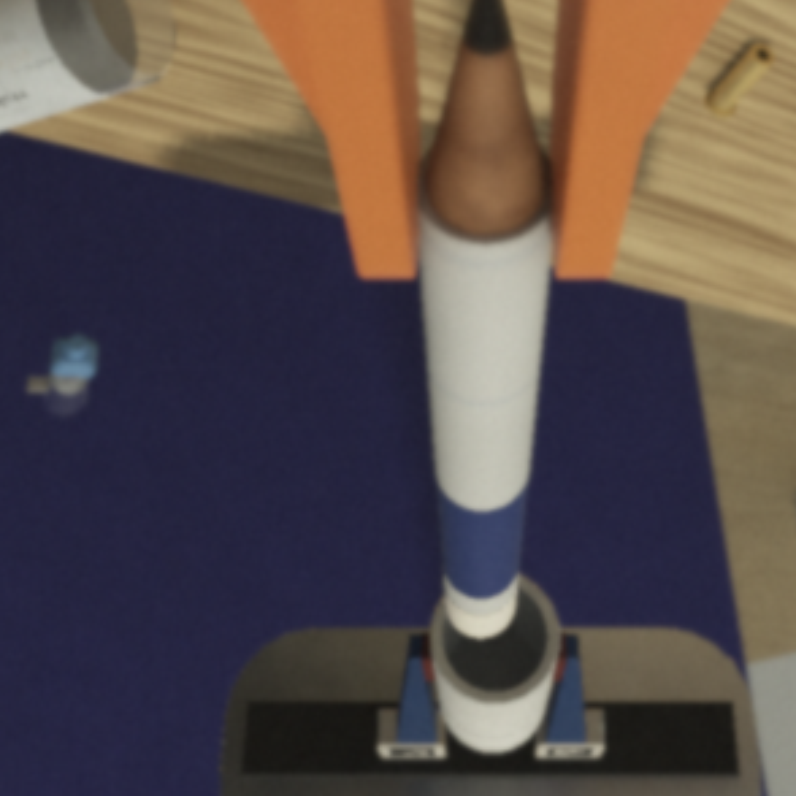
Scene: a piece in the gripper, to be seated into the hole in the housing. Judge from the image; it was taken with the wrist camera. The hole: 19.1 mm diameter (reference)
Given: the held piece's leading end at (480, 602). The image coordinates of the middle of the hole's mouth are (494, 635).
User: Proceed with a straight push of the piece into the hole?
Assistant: Yes. It's lined up and straight, so slide it straight in.
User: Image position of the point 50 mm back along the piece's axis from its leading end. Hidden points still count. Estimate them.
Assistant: (481, 498)
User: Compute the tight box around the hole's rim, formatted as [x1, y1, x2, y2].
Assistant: [442, 582, 547, 691]
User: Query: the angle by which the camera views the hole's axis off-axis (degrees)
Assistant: 12 degrees
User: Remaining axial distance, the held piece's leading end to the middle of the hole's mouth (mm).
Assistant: Can't tell exactly from nearly end-on: about 21 to 46 mm. A look from the side would settle it.
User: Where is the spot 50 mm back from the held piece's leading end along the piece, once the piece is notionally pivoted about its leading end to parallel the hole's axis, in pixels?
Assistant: (480, 505)
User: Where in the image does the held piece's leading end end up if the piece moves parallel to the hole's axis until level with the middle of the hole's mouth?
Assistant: (480, 641)
